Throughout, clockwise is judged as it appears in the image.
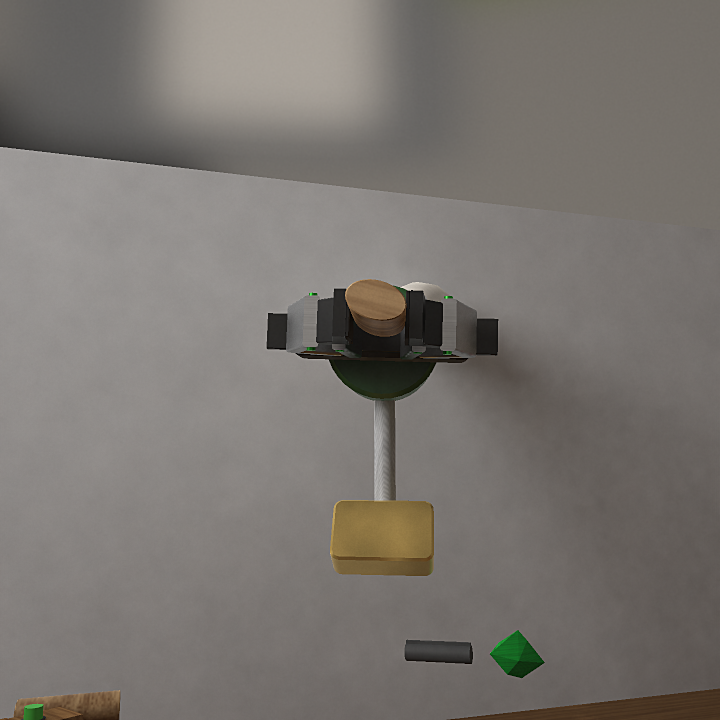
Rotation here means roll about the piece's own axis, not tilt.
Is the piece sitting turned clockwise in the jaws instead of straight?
yes
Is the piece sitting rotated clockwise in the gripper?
yes
